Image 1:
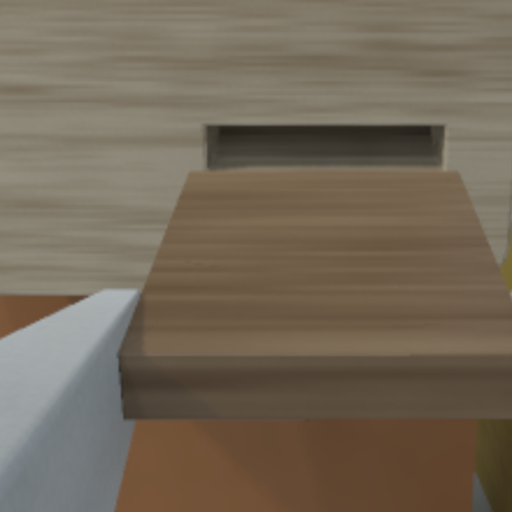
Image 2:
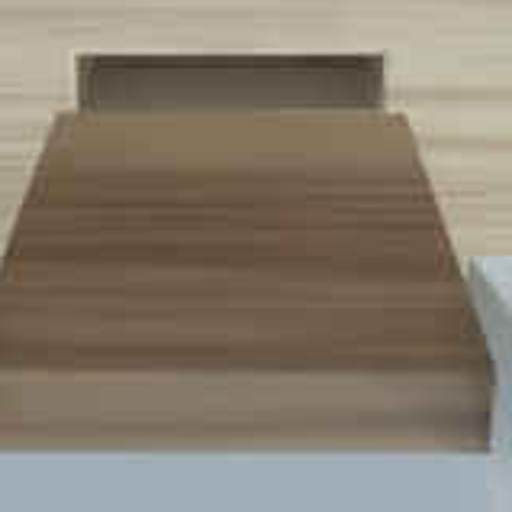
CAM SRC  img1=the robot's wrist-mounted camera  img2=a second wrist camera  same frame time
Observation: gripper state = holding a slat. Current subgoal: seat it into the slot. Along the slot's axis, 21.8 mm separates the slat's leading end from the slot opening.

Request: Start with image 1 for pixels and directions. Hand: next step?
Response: It's lined up and straight, so guide it straight in.
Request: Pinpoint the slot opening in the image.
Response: [325, 149]
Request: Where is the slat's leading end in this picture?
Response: [324, 194]
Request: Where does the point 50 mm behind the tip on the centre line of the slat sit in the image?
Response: [325, 359]
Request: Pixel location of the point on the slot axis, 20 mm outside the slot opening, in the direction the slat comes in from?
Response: [325, 189]
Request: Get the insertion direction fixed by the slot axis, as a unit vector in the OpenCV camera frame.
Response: [0.00, -0.39, 0.92]
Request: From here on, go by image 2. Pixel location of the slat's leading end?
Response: [230, 142]
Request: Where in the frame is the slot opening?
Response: [229, 83]
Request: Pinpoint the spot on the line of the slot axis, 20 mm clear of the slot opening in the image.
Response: [228, 138]
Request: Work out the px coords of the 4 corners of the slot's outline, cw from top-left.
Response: [73, 54], [384, 54], [381, 113], [76, 112]
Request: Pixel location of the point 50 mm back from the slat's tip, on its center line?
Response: [228, 373]
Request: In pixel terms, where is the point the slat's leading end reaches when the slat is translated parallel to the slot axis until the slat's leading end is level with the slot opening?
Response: [231, 82]
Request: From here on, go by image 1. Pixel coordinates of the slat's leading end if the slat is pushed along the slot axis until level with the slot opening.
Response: [323, 150]
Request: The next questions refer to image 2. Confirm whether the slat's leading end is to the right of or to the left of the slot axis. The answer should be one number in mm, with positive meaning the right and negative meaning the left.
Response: +0.2
